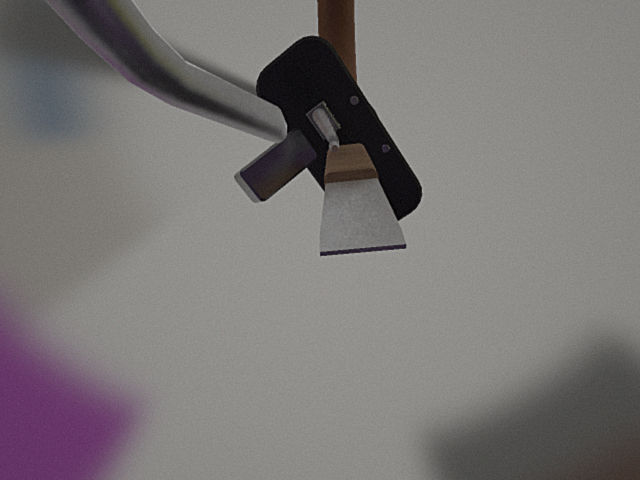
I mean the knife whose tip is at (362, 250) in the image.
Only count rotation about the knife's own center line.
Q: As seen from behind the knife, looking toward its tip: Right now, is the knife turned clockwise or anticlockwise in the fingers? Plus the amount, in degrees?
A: Anticlockwise, 29°
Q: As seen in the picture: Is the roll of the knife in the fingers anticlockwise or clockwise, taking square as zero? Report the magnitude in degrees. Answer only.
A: Clockwise, 29°
